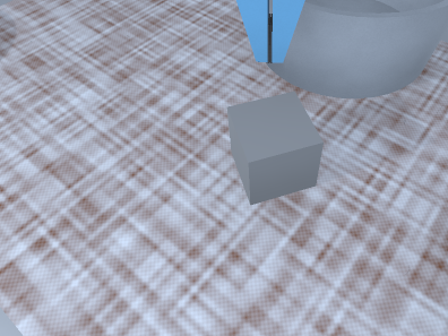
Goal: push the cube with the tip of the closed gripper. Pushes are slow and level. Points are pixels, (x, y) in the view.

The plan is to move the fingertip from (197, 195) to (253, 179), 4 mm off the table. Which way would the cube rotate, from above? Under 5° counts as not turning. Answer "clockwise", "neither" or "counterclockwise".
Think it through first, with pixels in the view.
In the view, it goes mostly right.
The center of mass is at (272, 147). Projected to the push's height, it's at (272, 163).
The push's line passes below the center of mass.
Pushing right, below the center of mass, turns it counterclockwise.
Answer: counterclockwise
